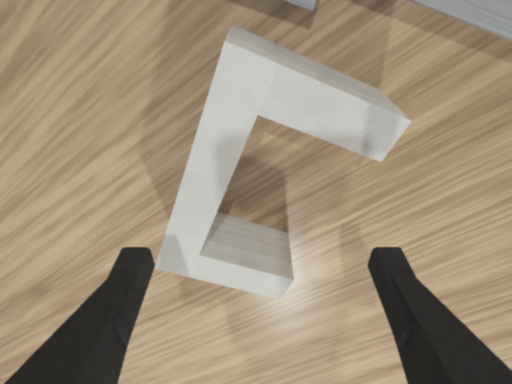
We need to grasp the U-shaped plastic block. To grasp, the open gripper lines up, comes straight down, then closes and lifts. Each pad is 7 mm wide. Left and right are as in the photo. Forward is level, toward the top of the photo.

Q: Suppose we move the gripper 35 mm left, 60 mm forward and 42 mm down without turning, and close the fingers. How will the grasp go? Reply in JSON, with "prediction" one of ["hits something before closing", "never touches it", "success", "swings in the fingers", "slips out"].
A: {"prediction": "hits something before closing"}

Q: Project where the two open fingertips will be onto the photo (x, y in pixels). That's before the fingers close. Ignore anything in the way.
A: [44, 34] and [263, 34]

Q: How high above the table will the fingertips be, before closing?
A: 12 mm

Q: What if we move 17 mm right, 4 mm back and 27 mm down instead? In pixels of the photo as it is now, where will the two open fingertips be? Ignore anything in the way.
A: [213, 213] and [387, 213]

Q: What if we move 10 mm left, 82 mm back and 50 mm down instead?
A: [185, 286] and [301, 286]
